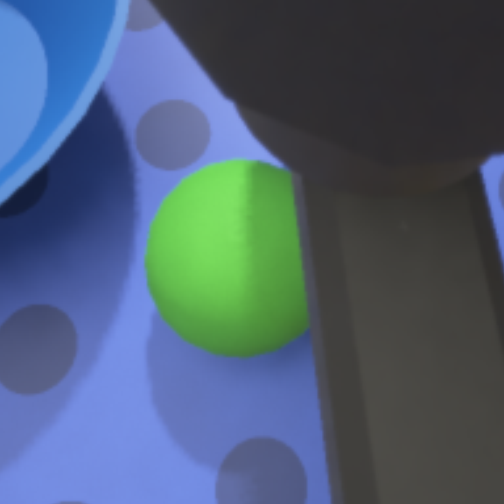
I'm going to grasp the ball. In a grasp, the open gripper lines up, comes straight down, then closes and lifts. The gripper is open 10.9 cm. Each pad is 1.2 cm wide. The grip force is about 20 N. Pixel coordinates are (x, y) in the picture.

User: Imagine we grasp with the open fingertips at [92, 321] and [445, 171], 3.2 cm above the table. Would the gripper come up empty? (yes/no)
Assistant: no
